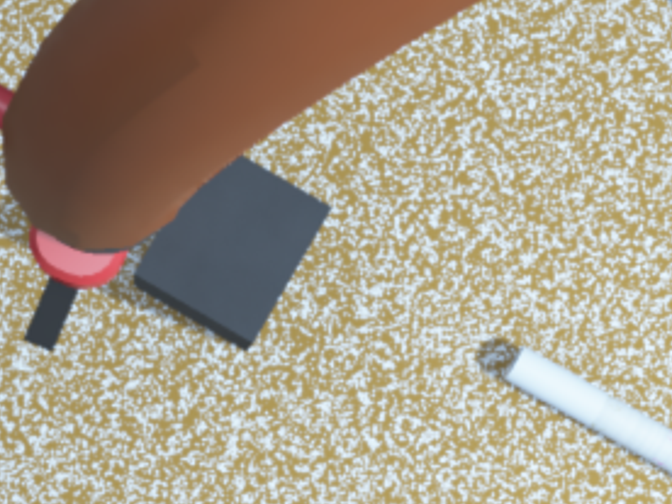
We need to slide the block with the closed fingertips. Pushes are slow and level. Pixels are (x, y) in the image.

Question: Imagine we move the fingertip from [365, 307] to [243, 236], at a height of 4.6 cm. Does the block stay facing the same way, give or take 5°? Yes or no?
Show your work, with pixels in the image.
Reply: In the image, it goes mostly left.
The center of mass is at [230, 248]. Projected to the push's height, it's at [232, 243].
The push's line passes above the center of mass.
Pushing left, above the center of mass, turns it counterclockwise.
Answer: No
